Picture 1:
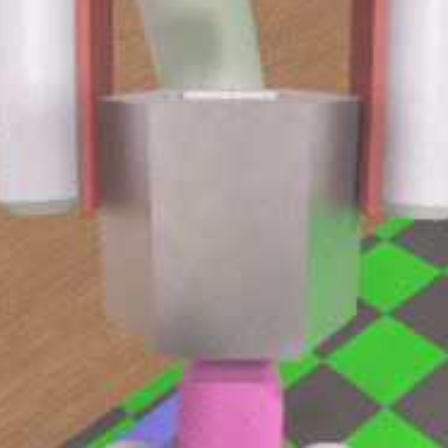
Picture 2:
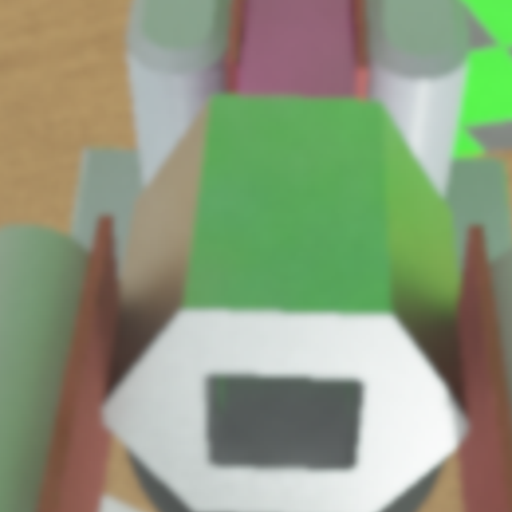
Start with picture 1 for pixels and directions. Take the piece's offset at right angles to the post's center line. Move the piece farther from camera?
No
